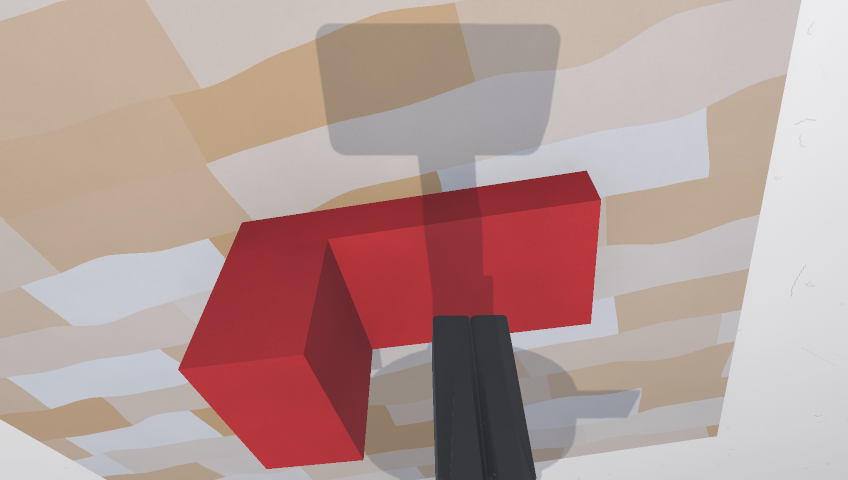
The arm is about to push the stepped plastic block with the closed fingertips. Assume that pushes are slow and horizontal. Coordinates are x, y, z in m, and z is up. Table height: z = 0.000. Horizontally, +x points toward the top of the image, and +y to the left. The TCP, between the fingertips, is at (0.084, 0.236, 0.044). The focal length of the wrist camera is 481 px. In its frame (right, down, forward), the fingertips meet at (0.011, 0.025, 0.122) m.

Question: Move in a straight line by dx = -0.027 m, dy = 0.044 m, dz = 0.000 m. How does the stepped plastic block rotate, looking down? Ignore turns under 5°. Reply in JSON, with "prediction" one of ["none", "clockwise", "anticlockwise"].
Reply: {"prediction": "none"}

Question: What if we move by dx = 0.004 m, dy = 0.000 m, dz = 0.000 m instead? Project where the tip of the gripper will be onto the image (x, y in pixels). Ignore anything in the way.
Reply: (468, 326)

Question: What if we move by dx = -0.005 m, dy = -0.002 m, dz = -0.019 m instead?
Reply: (469, 295)

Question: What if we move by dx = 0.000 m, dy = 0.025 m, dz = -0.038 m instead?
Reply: (378, 240)

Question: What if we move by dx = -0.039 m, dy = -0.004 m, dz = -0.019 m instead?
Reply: (469, 364)

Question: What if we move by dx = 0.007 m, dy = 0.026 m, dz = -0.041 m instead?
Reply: (373, 216)

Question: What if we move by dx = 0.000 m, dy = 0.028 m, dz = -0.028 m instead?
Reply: (367, 262)

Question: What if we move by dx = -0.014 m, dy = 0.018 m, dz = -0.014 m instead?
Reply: (400, 328)

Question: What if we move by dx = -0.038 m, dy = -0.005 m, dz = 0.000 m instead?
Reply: (476, 415)
